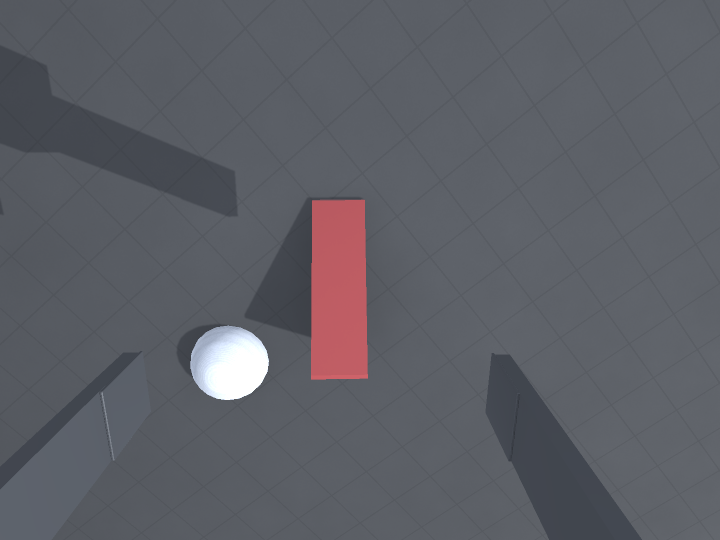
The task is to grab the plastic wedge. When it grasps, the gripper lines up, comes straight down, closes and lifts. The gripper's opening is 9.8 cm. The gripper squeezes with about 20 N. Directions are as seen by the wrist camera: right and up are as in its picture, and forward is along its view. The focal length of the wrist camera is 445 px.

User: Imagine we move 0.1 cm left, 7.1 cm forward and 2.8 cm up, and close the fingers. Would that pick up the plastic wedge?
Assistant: No

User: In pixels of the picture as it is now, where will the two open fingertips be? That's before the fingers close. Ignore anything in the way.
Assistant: (221, 277) and (441, 279)

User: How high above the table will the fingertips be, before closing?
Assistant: 3.1 cm

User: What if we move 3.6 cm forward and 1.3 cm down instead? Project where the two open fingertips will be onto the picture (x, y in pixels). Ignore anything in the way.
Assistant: (194, 393) and (459, 394)

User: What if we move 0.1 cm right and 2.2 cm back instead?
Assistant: (106, 405) and (519, 407)

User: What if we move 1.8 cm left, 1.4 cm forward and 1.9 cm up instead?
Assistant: (110, 310) and (418, 312)

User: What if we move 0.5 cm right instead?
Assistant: (162, 381) and (503, 383)

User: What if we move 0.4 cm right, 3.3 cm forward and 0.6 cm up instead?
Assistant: (202, 342) and (473, 344)

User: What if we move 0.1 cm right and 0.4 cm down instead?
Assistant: (152, 394) and (493, 396)

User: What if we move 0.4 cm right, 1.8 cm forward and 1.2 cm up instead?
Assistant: (186, 332) and (484, 334)
